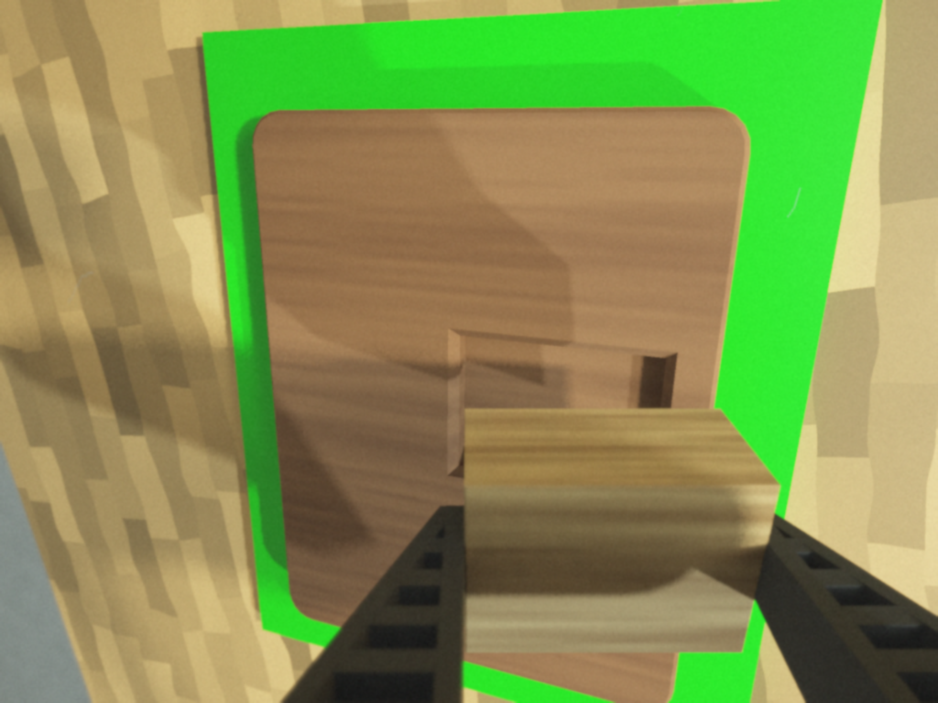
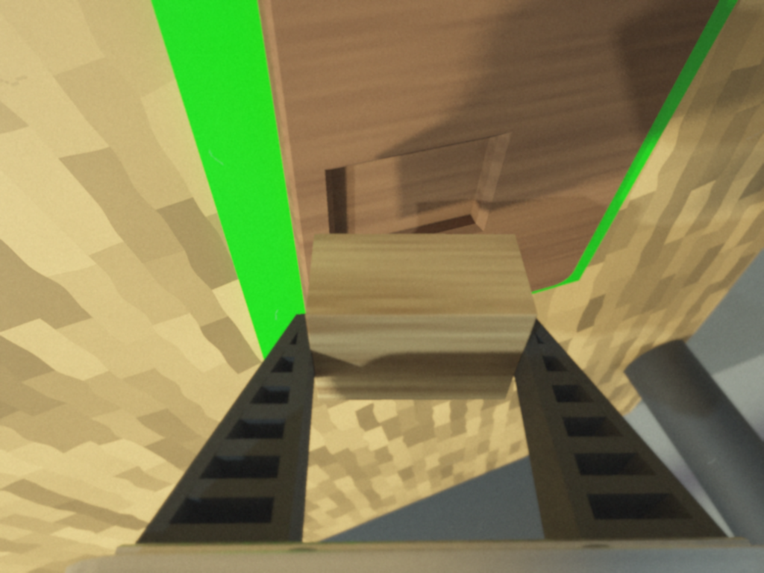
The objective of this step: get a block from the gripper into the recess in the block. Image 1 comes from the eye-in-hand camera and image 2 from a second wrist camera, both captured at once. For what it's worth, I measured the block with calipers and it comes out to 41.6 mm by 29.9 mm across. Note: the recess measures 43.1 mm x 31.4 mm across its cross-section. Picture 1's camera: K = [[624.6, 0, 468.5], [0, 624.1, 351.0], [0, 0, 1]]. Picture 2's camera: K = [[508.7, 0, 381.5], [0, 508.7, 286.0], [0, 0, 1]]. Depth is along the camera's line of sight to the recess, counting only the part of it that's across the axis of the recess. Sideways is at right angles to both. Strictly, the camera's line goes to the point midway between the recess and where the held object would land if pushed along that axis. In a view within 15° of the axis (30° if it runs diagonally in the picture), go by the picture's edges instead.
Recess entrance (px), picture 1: (551, 419)
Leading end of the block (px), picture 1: (585, 484)
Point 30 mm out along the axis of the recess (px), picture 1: (516, 486)
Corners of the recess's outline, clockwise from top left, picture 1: (456, 338), (665, 360), (649, 503), (455, 469)
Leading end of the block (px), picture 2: (410, 282)
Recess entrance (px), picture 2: (415, 205)
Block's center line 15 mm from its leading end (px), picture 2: (414, 334)
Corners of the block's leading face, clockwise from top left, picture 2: (314, 232), (514, 233), (489, 322), (324, 322)
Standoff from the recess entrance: 23.7 mm
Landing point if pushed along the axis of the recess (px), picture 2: (376, 211)
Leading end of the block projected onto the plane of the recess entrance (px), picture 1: (602, 430)
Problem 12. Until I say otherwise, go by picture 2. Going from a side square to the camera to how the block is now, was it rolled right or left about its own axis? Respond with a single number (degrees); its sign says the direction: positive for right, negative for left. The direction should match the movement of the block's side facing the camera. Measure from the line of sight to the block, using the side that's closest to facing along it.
6
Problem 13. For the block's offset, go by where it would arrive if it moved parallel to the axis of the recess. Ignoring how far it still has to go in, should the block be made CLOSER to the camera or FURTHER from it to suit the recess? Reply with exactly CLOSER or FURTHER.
FURTHER
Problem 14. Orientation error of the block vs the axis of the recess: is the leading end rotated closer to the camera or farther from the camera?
Farther
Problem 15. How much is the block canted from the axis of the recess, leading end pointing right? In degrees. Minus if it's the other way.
15
